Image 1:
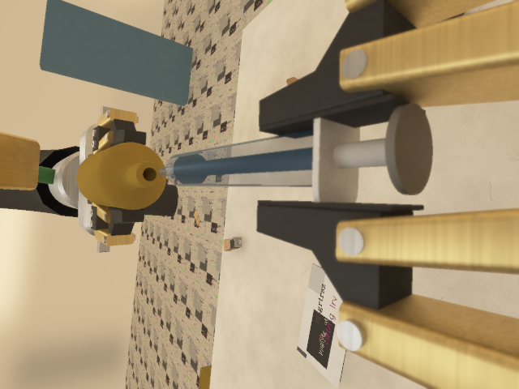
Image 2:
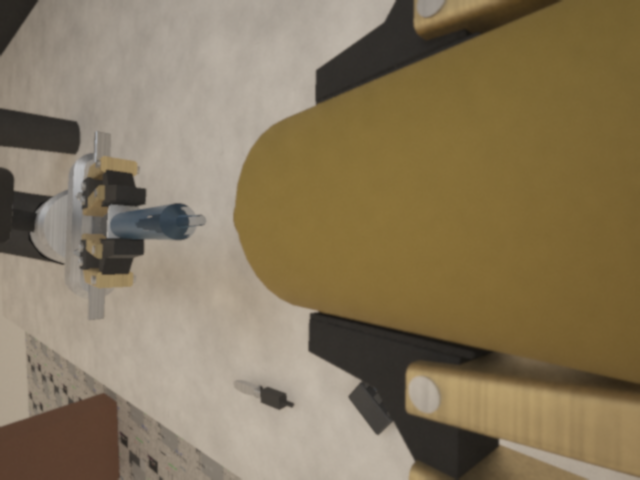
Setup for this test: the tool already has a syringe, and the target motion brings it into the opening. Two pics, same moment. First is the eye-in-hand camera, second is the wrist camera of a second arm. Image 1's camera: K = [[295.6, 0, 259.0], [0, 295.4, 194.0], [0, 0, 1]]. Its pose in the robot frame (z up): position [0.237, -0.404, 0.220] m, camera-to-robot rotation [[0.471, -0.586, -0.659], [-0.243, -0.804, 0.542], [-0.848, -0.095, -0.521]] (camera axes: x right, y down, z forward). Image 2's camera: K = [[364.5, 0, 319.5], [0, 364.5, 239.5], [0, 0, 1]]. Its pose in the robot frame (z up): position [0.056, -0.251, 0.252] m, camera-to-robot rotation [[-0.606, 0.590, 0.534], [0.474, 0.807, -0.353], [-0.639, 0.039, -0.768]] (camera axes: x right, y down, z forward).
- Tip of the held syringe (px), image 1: (162, 171)
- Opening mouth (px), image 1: (149, 174)
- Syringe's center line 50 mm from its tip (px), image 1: (224, 166)
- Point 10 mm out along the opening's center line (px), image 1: (157, 173)
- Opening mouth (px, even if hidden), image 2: (256, 217)
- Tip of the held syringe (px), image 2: (200, 220)
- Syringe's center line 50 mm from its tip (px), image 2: (150, 223)
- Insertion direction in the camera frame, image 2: [0.66, 0.00, -0.75]
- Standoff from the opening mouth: 26.2 mm
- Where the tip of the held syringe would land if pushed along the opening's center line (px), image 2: (243, 216)
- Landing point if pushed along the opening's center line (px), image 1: (142, 174)

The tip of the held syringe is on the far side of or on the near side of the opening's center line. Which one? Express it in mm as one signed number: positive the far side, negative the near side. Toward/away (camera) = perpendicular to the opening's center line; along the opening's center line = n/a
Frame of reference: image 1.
-3.7

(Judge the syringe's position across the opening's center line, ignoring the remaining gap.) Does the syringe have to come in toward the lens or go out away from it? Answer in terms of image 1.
out

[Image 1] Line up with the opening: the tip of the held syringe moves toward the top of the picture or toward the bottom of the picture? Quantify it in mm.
Down, 0.5 mm

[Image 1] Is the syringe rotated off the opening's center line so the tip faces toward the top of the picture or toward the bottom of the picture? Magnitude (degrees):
Up, 1°

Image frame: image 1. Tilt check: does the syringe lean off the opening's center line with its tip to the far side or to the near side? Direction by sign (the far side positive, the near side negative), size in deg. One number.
0

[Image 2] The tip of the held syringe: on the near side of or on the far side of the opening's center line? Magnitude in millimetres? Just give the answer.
Near side, 3.6 mm

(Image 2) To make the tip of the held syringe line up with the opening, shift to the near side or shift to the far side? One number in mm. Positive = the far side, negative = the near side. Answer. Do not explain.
3.6
